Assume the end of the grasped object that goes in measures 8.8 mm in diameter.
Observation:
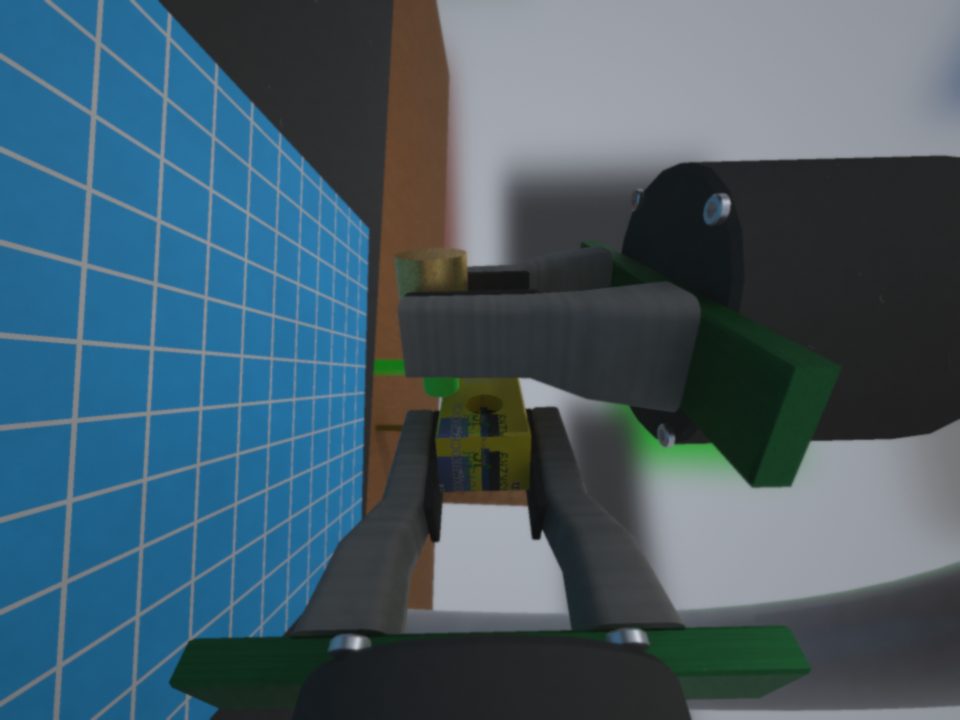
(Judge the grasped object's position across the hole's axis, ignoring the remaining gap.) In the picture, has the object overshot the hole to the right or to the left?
It has overshot to the left.
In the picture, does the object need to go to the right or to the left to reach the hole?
It needs to go to the right.
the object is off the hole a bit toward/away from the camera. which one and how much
away, 3.6 mm
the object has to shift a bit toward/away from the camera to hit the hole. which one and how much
toward, 3.6 mm
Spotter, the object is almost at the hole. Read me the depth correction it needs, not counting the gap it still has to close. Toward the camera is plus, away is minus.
+3.6 mm
